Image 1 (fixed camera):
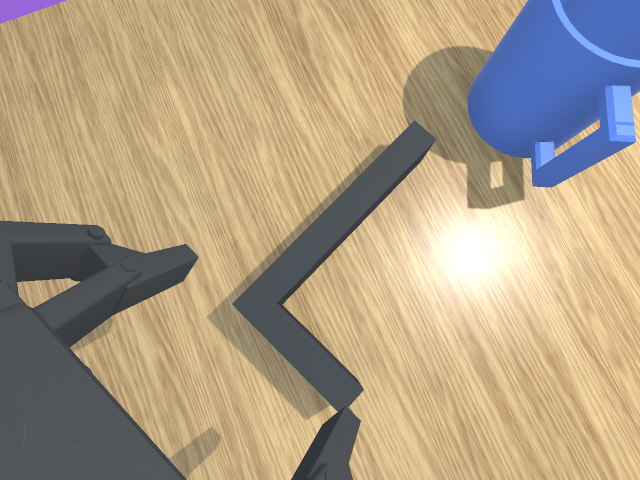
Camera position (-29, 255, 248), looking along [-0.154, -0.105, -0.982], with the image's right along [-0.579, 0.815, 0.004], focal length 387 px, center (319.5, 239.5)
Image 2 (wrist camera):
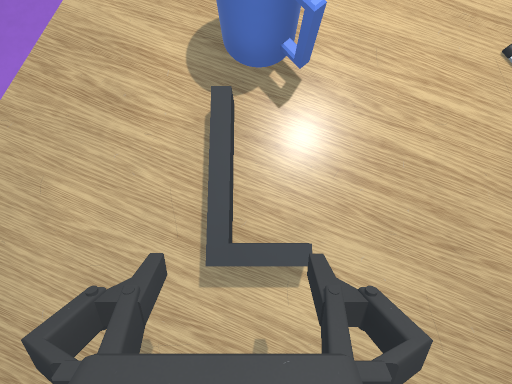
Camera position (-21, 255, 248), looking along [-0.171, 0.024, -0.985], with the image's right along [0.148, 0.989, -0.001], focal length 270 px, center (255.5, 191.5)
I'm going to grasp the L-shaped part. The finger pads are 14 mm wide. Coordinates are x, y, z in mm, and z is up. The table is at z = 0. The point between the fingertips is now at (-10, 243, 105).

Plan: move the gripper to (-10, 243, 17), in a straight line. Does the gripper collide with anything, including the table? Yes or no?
Yes
